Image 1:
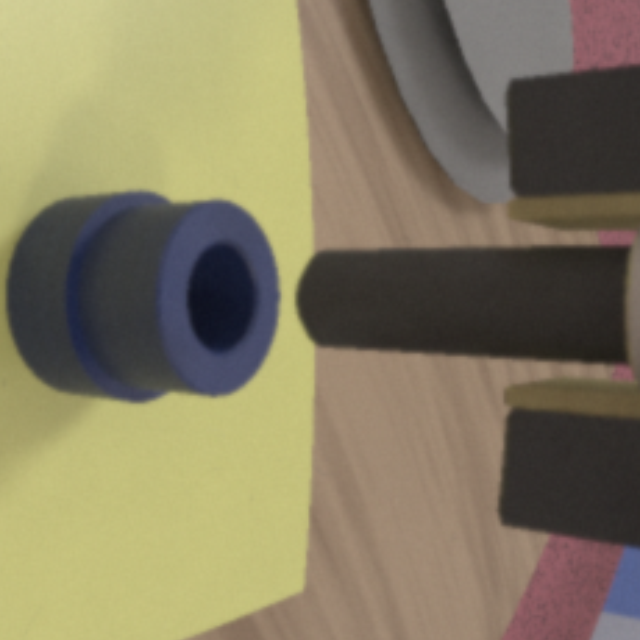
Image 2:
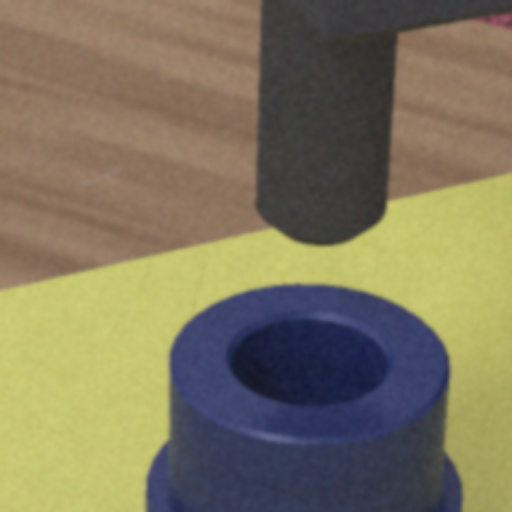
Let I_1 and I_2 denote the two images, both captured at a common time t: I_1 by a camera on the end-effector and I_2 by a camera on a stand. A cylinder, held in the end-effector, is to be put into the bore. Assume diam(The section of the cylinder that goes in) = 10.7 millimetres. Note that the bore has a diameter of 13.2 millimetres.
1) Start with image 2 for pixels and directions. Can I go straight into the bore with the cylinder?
Yes. It's lined up and straight, so guide it straight in.
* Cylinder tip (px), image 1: [313, 298]
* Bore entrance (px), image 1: [225, 298]
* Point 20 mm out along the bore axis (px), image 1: [363, 301]
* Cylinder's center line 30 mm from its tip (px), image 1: [562, 303]
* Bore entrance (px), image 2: [309, 357]
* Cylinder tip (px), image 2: [320, 222]
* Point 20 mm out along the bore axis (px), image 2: [318, 151]
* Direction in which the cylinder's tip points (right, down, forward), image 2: [-0.01, 0.76, 0.65]
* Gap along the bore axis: 13.4 mm
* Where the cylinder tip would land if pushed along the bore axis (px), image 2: [314, 358]
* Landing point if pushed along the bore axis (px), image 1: [223, 296]
